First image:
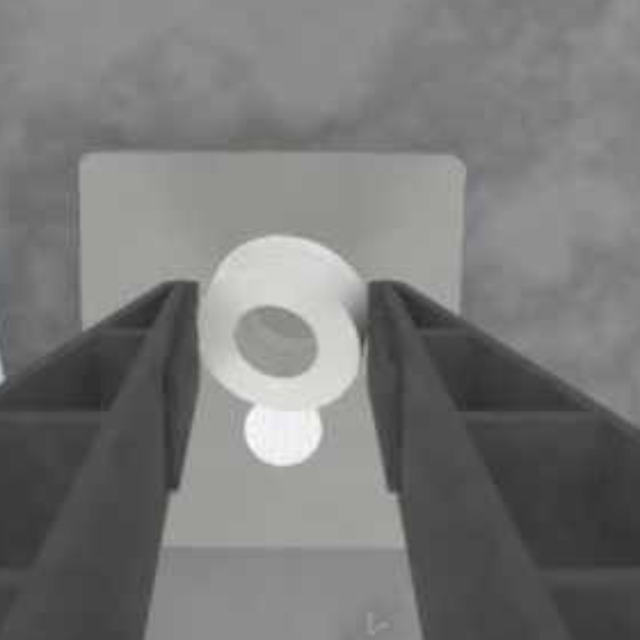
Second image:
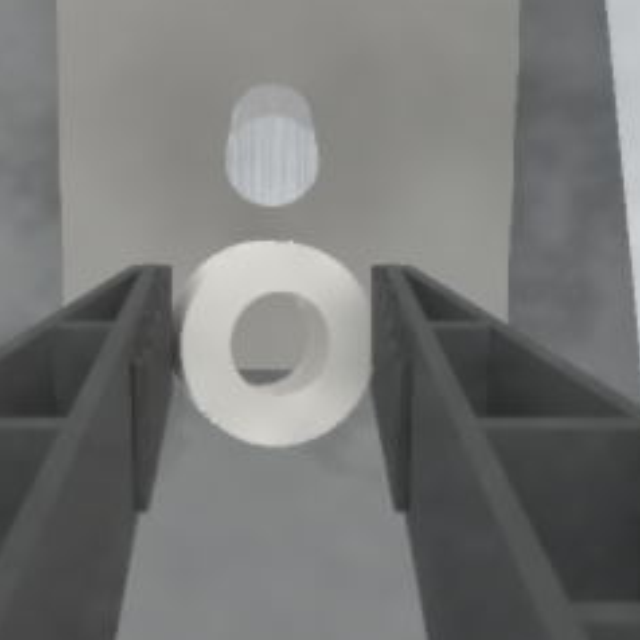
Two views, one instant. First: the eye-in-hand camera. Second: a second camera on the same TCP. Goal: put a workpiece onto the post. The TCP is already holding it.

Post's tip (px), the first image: (283, 429)
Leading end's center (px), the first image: (291, 305)
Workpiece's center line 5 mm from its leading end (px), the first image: (283, 324)
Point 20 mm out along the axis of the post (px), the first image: (283, 496)
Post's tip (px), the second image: (271, 161)
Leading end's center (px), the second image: (262, 335)
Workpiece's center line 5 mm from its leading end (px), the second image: (272, 339)
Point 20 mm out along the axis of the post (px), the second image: (271, 201)
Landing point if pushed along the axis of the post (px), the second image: (262, 323)
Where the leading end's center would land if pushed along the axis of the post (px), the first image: (291, 295)

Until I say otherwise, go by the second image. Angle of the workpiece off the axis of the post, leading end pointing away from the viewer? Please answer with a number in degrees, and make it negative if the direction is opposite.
16

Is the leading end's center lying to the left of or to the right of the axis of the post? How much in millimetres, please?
0.9 mm left

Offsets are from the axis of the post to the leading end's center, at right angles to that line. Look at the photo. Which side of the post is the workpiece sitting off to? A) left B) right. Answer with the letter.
A

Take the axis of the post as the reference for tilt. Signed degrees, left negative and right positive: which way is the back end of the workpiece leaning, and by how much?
+14°

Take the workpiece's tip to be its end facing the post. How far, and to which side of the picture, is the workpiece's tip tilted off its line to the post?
14° to the left

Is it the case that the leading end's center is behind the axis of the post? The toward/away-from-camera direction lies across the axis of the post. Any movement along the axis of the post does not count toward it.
Yes

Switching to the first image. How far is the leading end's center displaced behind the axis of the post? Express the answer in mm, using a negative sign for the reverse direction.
-21.6

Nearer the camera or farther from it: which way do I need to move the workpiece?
Farther from it.
